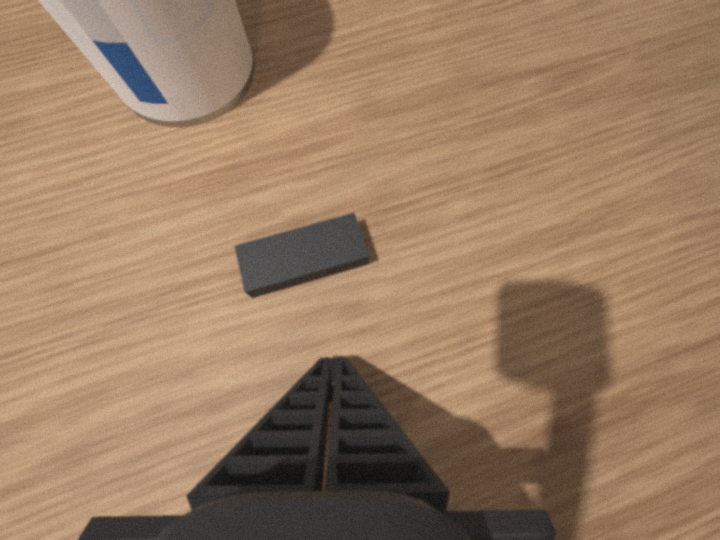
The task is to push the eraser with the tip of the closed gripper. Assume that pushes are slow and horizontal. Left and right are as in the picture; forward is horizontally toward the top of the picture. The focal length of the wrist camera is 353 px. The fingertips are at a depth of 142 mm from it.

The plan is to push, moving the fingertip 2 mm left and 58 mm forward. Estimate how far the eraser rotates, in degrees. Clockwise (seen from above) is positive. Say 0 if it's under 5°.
-38
